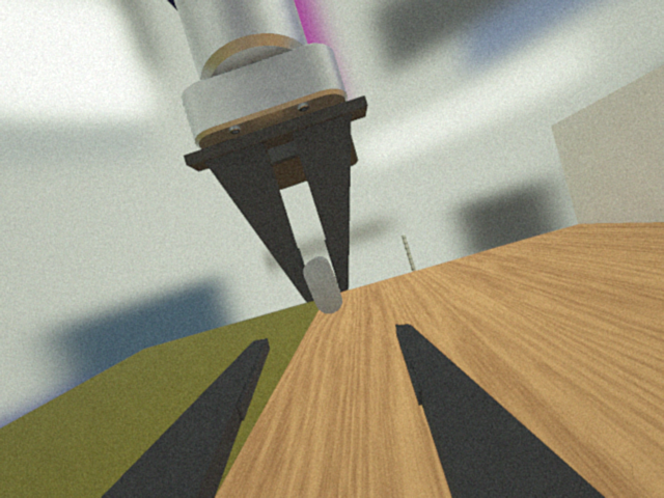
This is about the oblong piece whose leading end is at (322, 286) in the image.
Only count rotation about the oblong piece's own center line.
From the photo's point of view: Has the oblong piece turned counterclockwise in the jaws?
yes
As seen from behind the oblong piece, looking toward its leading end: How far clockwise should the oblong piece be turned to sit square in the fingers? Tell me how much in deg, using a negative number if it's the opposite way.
-5
